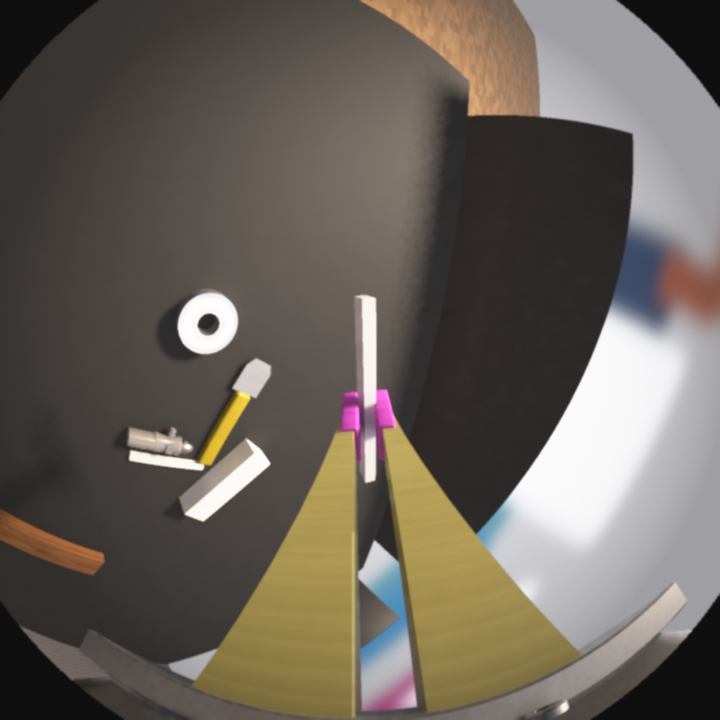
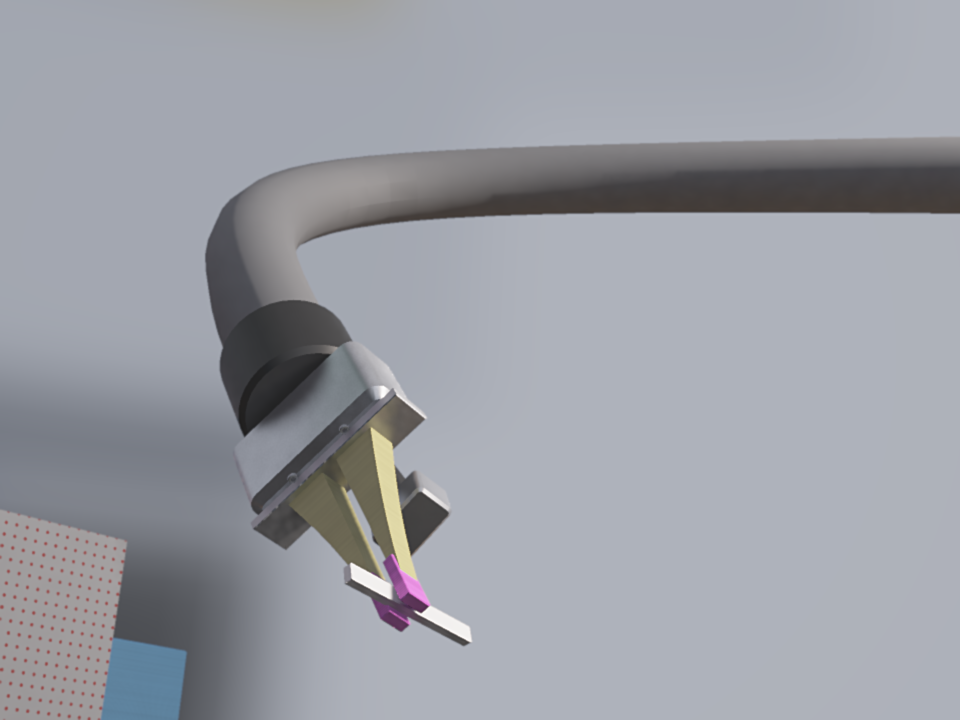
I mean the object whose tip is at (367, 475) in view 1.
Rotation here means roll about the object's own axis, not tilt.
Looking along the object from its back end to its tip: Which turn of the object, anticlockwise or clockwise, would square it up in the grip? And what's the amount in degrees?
Clockwise, 18°

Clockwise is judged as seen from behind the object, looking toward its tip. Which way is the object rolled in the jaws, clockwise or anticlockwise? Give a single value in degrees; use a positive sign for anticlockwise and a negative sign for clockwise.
+18
